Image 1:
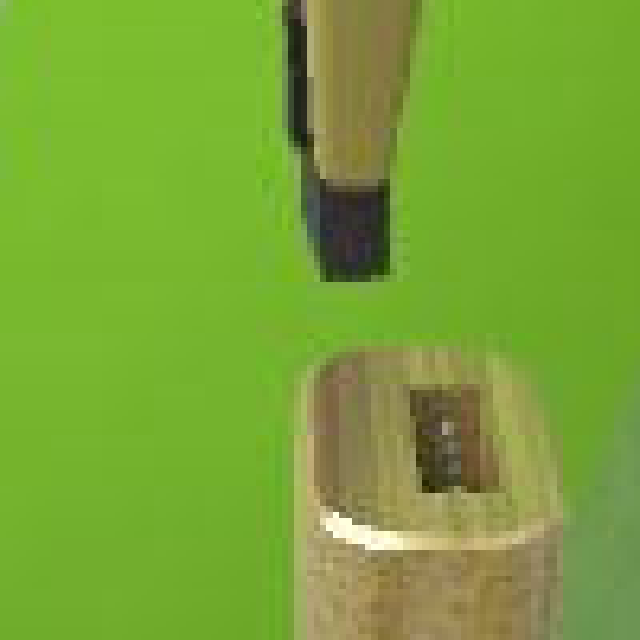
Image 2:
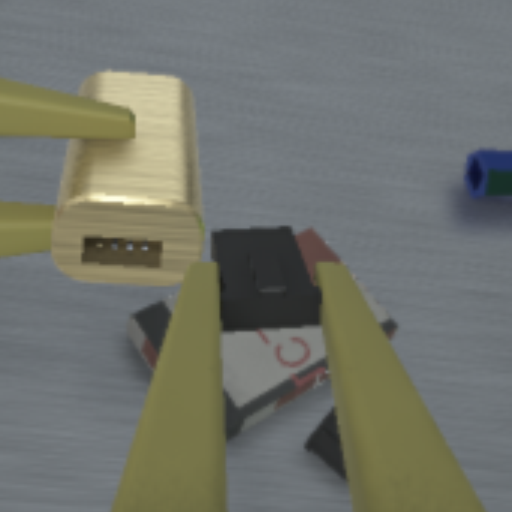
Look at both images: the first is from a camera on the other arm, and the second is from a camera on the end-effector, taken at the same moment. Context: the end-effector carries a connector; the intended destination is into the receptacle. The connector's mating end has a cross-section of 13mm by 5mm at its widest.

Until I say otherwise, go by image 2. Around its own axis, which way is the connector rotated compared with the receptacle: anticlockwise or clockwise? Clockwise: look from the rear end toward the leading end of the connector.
Anticlockwise
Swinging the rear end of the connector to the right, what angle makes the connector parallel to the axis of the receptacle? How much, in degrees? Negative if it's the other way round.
-4
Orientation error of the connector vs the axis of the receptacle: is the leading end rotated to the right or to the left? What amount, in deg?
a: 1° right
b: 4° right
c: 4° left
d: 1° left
c
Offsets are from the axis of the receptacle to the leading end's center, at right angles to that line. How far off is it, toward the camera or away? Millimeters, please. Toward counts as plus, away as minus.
+3.6 mm
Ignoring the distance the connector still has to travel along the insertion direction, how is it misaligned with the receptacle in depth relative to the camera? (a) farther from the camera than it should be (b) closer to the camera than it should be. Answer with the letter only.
b
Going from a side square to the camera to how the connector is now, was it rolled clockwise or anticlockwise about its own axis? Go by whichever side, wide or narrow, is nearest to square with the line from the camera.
Clockwise
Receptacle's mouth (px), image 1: (453, 438)
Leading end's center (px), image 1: (344, 248)
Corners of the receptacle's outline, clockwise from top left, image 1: (406, 388), (482, 388), (503, 494), (421, 494)
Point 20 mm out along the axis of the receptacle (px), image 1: (465, 166)
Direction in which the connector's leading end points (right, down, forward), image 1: [0.03, 0.94, 0.33]
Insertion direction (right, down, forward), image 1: [0.00, 0.92, 0.39]
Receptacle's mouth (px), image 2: (122, 252)
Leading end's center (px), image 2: (250, 240)
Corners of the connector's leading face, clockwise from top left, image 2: (211, 229), (290, 225), (289, 251), (210, 256)
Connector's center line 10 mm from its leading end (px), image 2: (261, 276)
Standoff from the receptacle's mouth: 4.1 mm
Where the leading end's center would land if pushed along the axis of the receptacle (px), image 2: (248, 226)
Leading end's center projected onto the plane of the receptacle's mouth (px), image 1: (343, 296)
